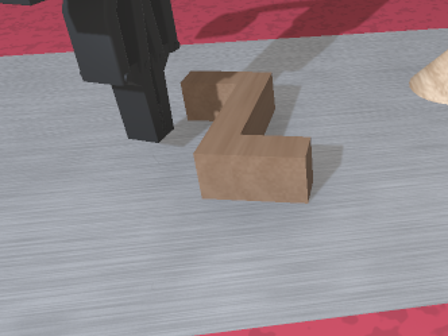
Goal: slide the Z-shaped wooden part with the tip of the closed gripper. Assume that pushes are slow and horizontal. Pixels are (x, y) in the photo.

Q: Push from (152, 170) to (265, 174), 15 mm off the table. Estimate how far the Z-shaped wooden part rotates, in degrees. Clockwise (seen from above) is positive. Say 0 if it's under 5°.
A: -35

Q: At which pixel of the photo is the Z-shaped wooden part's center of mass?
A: (241, 127)

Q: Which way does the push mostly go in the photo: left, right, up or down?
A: right
